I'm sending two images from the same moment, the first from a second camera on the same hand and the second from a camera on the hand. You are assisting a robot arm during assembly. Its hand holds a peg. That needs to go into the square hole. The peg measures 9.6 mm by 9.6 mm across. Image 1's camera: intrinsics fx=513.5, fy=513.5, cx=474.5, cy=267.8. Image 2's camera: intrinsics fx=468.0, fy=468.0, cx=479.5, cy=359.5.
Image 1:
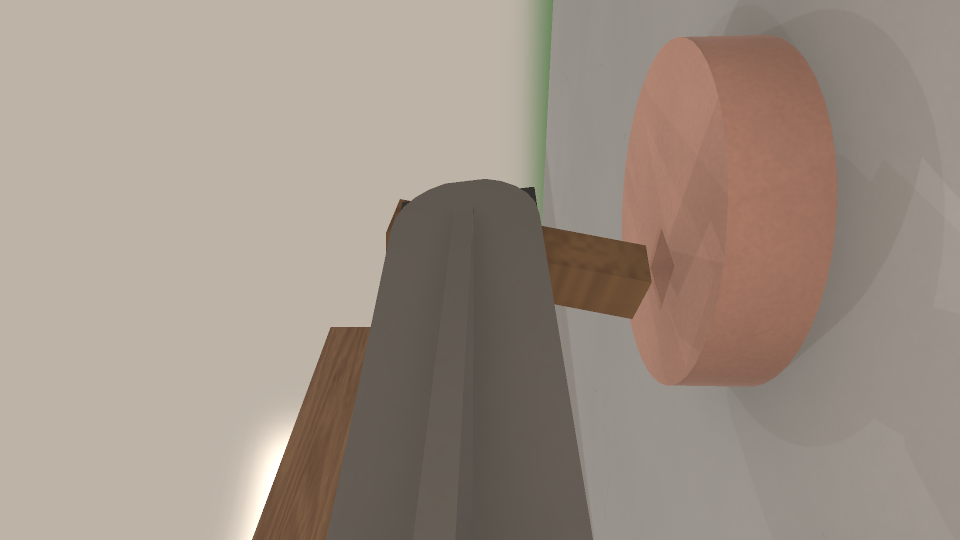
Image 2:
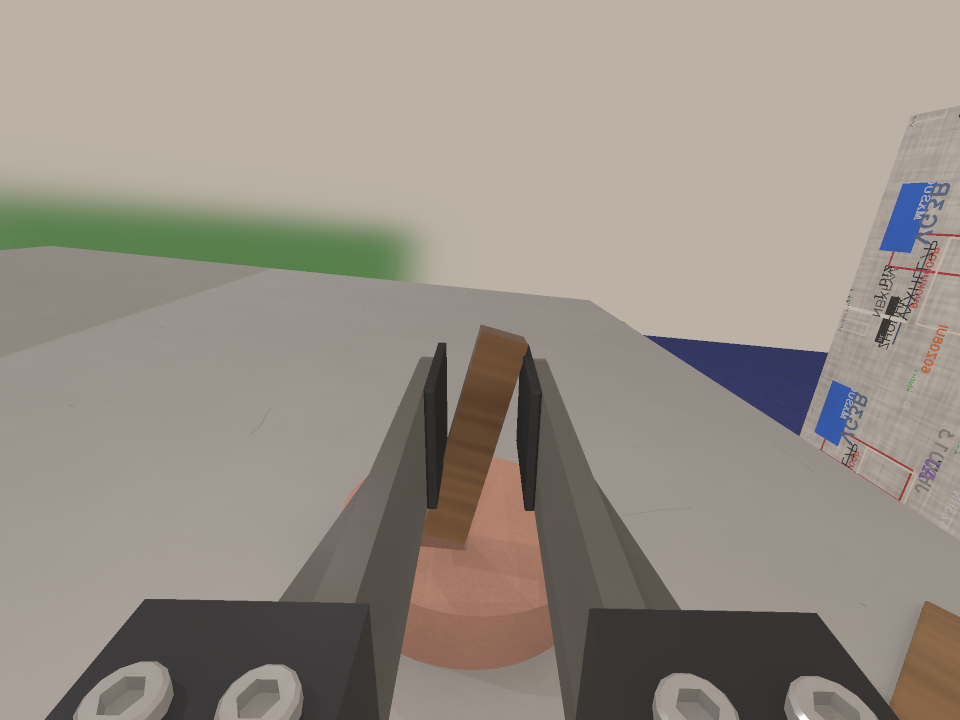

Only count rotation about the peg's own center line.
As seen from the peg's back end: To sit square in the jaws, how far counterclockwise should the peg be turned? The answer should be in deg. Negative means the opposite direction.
-1
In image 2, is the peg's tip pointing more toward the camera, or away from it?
Away
